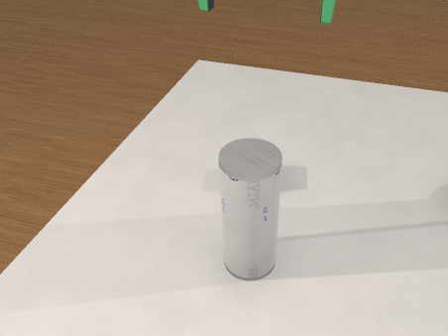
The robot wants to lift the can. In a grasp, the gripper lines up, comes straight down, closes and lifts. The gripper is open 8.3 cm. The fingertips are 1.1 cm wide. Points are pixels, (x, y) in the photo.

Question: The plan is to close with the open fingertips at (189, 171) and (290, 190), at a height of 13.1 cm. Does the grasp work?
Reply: No.
